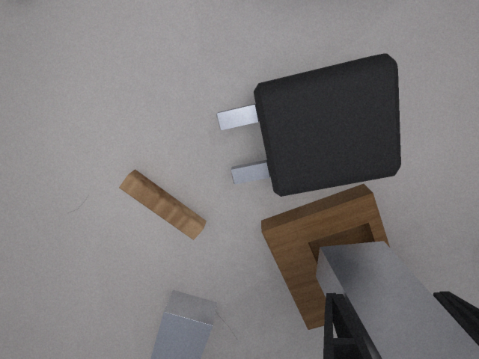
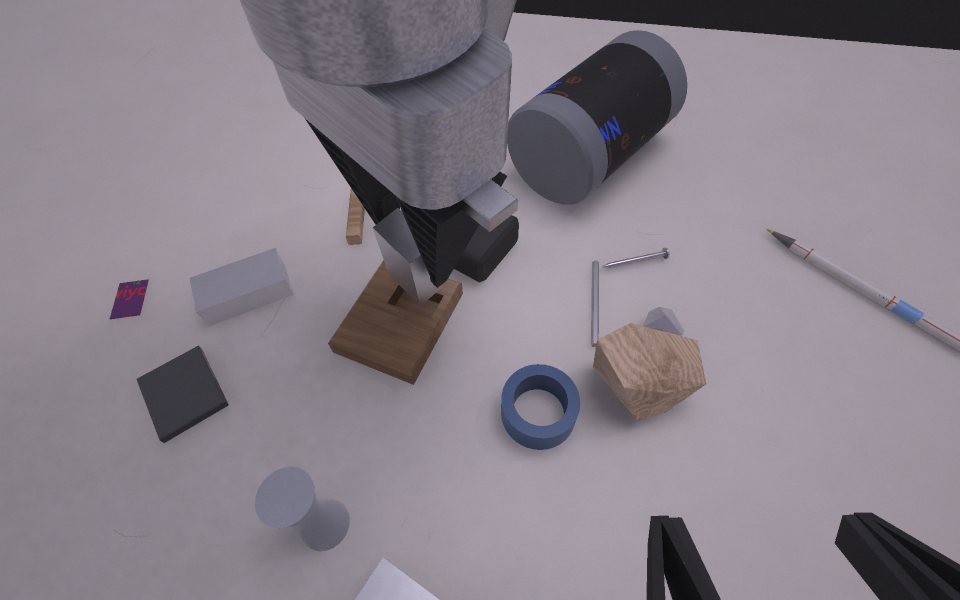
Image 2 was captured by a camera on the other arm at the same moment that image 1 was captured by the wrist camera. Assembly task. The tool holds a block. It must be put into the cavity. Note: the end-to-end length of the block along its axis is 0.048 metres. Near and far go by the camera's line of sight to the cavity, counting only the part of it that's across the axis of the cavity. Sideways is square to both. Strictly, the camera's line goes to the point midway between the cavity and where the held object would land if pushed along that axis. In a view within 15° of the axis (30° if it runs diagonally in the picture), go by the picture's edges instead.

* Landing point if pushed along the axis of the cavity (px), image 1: [340, 241]
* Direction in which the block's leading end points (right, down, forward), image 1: [-0.11, -0.44, 0.89]
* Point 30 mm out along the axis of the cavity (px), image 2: [407, 265]
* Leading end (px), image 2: [415, 281]
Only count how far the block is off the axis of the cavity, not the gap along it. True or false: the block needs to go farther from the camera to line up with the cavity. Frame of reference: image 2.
False
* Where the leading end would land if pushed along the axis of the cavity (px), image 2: [418, 294]
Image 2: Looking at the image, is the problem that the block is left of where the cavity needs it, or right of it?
It's right of it.
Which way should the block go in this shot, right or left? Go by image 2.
It should go left.
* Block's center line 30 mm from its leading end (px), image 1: [397, 332]
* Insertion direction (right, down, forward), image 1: [0.06, -0.35, 0.94]
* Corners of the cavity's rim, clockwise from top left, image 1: [308, 242], [368, 222], [378, 252], [319, 271]
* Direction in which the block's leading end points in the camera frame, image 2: [-0.01, 0.38, 0.92]
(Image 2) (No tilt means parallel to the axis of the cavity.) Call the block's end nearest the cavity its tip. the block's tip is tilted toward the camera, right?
no
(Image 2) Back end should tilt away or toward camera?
away
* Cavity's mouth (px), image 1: [343, 247]
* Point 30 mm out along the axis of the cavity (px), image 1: [370, 301]
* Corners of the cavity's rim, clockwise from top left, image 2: [401, 280], [443, 295], [430, 318], [387, 303]
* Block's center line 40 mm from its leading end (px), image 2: [405, 244]
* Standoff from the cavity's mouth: 12.1 mm
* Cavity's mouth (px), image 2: [415, 299]
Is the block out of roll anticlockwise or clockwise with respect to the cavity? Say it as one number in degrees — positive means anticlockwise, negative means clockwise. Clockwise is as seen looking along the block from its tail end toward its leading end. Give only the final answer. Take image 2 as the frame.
-23
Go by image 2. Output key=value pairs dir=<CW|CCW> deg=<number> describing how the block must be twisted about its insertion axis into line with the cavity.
dir=CCW deg=23
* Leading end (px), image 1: [349, 259]
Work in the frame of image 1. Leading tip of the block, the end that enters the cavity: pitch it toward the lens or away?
Away
